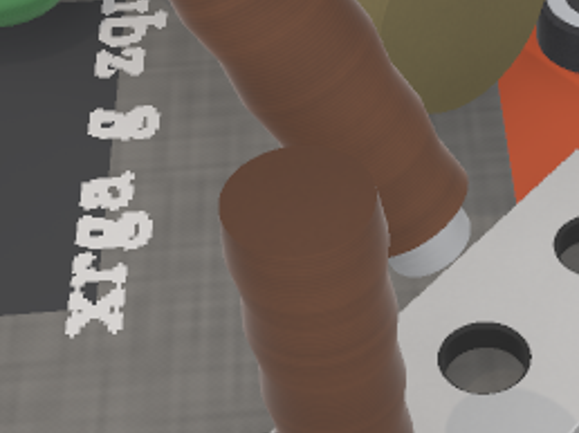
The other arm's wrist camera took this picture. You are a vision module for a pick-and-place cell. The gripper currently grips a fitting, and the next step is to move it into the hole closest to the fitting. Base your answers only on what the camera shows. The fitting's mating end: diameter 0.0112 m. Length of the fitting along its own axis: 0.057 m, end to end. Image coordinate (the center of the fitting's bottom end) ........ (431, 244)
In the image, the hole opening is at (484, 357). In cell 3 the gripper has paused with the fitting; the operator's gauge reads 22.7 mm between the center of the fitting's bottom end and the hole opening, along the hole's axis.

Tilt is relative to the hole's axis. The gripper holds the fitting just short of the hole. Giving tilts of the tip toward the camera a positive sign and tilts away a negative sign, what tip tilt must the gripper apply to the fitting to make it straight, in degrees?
-7°
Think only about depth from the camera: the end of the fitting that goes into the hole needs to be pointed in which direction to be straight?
Away from the camera
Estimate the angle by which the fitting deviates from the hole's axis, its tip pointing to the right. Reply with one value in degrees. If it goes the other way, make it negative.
+24
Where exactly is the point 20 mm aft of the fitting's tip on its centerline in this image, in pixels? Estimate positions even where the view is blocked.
(348, 122)
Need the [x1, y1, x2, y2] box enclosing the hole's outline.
[442, 325, 526, 390]
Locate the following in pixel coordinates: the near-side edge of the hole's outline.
(487, 390)
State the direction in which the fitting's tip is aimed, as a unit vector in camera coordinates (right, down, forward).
[0.40, 0.58, 0.71]
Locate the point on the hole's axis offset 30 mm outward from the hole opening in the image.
(476, 197)
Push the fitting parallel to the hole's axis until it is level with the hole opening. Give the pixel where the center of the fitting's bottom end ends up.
(442, 361)
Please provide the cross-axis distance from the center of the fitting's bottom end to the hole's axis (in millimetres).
5.8 mm
